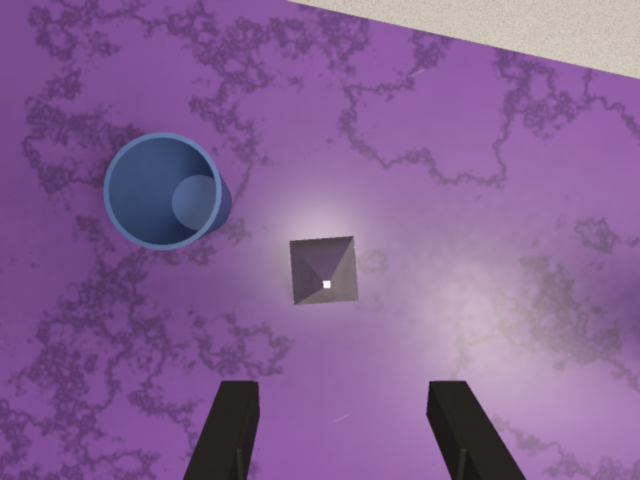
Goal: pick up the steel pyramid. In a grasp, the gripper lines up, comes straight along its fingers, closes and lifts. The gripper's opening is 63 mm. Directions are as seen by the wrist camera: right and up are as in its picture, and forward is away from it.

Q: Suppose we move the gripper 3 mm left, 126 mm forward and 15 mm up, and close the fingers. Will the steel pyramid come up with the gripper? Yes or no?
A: No

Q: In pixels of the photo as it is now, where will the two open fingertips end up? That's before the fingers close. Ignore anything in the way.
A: (284, 301) and (372, 302)

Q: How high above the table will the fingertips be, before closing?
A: 71 mm

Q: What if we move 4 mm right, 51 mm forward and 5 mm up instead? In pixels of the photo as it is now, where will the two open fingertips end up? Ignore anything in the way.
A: (282, 346) and (405, 346)

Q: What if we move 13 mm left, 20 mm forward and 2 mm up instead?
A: (237, 372) and (383, 372)

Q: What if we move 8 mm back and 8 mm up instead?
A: (255, 383) and (433, 383)

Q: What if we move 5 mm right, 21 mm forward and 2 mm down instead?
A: (278, 381) and (424, 381)

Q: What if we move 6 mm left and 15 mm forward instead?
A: (250, 382) and (402, 382)

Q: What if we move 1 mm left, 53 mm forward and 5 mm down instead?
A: (273, 363) and (394, 363)
